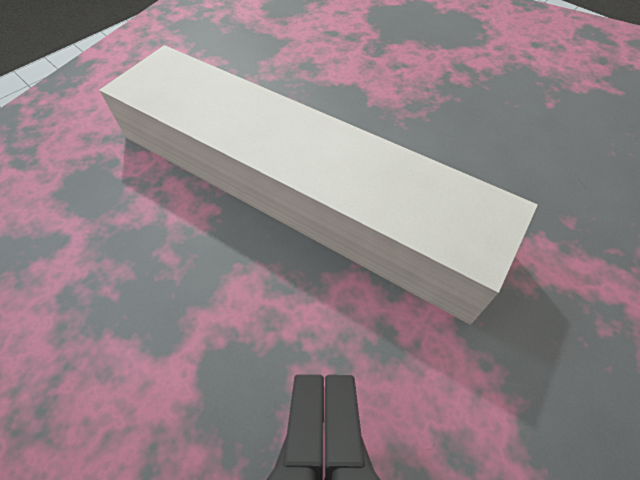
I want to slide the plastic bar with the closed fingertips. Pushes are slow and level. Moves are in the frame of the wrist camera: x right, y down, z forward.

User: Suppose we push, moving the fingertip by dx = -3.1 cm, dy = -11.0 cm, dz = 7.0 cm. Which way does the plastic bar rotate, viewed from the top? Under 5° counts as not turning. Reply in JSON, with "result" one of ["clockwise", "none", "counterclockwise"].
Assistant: {"result": "clockwise"}

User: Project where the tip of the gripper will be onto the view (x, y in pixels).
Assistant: (253, 85)

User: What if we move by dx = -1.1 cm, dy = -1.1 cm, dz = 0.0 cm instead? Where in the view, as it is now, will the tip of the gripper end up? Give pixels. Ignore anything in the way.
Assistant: (282, 351)
